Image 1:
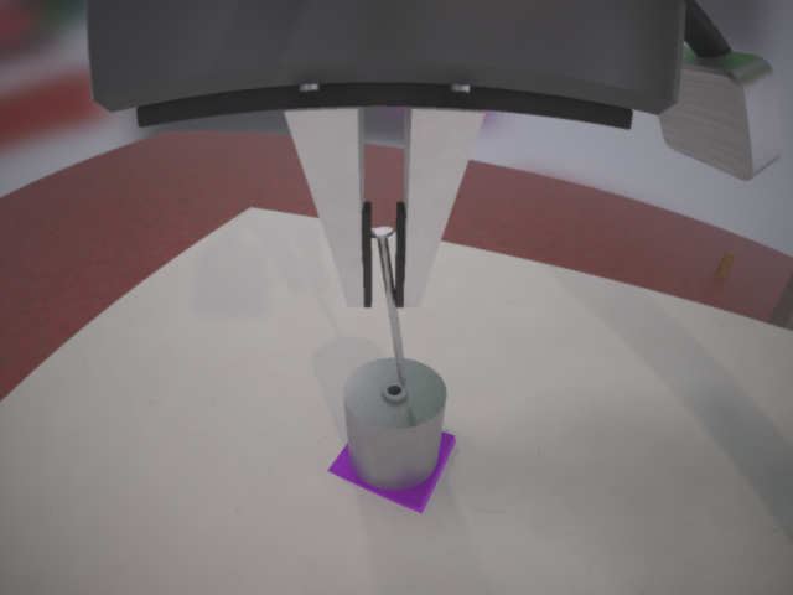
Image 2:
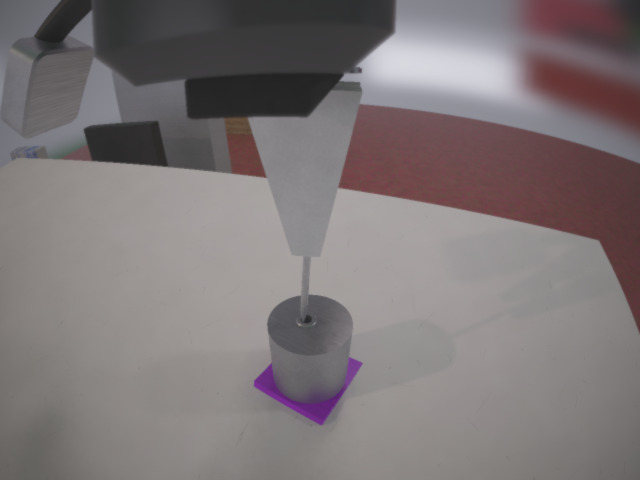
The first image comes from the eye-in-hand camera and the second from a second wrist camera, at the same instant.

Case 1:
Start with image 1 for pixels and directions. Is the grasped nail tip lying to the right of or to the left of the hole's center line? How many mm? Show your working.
Leading end at [404, 388], hole at [394, 390]
Gap along the axis ≈ 1.7 mm
Pushed straight in, it lands at [404, 392]
Its miss has a component of 9.6 px to the right
Scale that way ≈ 2.74 px/mm
Offset = 9.6 / 2.74 = 3.5 mm
So: Right, 3.5 mm

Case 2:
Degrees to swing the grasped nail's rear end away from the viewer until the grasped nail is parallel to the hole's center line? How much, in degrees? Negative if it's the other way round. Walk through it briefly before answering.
If it were straight, the grasped nail would be seen about 47° from end-on
It's seen about 49° from end-on
Its rear end leans 49 - 47 = 2° away from the viewer, so its leading end points toward the viewer
So: -2
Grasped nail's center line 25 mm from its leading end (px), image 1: [395, 331]
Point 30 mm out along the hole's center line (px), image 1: [395, 322]
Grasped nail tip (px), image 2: [303, 321]
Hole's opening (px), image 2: [306, 319]
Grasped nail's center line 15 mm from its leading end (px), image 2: [304, 293]
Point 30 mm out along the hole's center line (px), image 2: [306, 264]
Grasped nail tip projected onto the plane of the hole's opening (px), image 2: [303, 324]
